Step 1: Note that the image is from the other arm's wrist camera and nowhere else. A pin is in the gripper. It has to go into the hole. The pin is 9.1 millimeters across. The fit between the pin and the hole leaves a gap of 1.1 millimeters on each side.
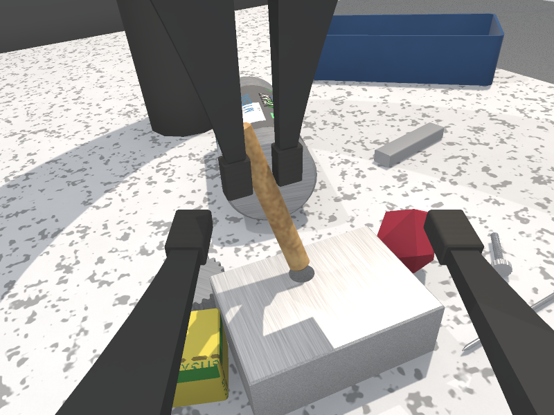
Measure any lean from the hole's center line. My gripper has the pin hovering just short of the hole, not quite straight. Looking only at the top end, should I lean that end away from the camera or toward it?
Toward the camera.
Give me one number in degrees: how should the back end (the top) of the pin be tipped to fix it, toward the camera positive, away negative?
+11.9°
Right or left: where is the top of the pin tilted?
left
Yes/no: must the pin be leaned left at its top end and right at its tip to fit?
no
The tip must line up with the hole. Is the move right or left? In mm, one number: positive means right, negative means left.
0.3
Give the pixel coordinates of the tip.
(300, 266)
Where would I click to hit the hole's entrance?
(301, 273)
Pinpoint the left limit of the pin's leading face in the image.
(293, 268)
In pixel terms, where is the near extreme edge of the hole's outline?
(302, 282)
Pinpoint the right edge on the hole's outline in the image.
(314, 272)
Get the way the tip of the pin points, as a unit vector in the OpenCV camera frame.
[0.37, 0.84, 0.39]
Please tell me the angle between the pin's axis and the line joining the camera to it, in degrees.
59.4 degrees
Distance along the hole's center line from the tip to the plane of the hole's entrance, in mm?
4.7 mm
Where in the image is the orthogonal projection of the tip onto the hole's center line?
(301, 265)
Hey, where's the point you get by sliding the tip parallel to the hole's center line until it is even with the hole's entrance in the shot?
(301, 274)
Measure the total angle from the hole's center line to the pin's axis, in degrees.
21.5 degrees
